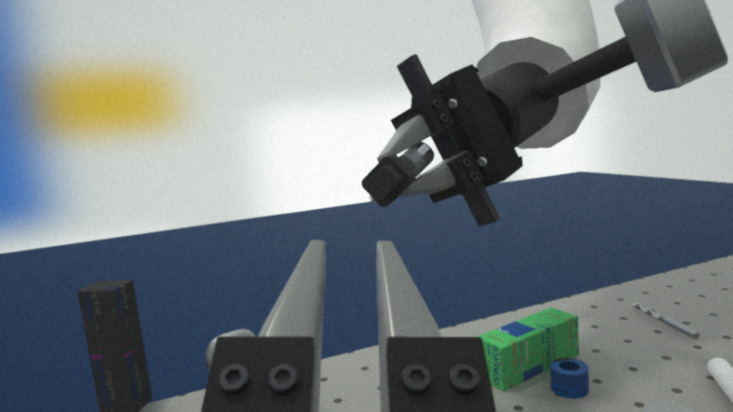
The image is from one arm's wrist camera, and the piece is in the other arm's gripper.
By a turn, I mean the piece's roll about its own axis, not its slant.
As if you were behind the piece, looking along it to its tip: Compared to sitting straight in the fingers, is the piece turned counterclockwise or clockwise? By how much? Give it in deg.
Clockwise, 18°
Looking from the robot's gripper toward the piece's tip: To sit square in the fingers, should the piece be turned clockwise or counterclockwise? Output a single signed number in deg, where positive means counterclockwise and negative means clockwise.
+18
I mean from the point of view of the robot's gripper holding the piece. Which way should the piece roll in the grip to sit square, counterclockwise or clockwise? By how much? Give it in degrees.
Counterclockwise, 18°
